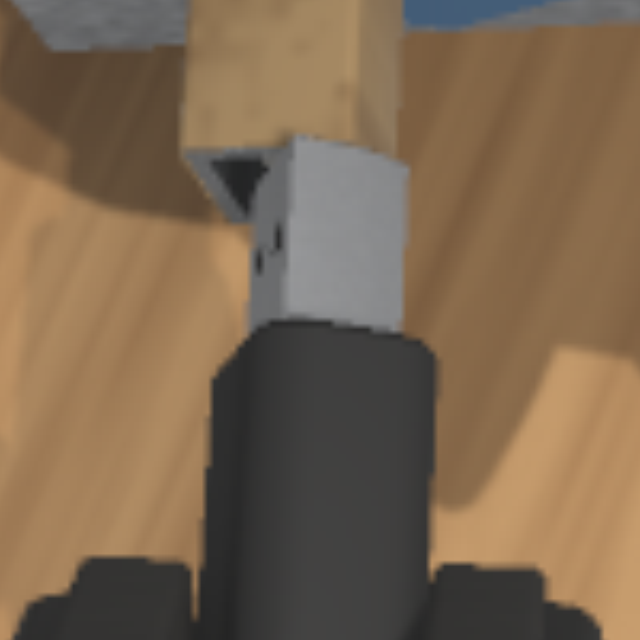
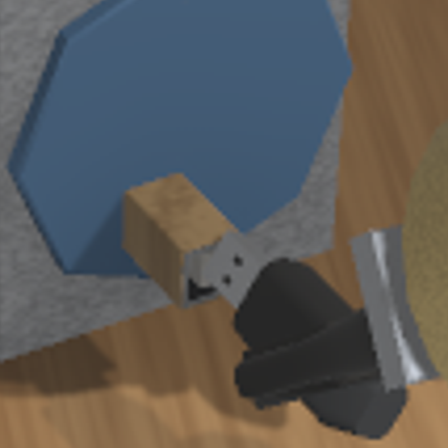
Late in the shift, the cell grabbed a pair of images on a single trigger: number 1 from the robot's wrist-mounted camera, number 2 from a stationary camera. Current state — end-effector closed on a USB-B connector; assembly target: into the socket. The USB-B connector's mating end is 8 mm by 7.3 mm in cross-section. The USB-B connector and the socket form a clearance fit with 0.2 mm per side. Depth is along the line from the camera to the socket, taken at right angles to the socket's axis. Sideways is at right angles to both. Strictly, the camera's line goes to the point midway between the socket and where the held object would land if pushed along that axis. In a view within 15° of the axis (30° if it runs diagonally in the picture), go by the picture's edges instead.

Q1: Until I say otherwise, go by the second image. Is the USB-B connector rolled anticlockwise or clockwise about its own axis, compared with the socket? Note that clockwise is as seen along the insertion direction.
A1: clockwise
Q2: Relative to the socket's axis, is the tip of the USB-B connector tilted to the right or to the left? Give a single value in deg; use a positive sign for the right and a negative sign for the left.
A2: 0
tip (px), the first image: x=334, y=169
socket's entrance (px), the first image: x=288, y=185
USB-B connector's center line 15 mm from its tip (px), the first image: x=321, y=411
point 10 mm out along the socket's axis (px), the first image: x=279, y=342
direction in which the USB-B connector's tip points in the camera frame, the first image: [0.03, -0.97, 0.25]
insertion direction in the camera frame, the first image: [0.03, -0.97, 0.25]
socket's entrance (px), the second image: x=210, y=272
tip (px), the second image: x=230, y=255
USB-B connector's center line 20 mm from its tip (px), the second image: x=298, y=326
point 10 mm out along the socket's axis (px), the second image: x=244, y=307
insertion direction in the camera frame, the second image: [-0.49, -0.60, 0.63]
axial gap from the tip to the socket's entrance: 0.2 mm
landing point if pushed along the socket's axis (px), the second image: x=229, y=254
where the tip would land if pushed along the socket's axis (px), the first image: x=334, y=167
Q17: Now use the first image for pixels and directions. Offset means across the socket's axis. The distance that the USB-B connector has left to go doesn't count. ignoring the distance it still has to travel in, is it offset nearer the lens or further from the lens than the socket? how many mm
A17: nearer the lens, 3.0 mm
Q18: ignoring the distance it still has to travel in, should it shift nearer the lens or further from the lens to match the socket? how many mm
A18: further from the lens, 3.0 mm
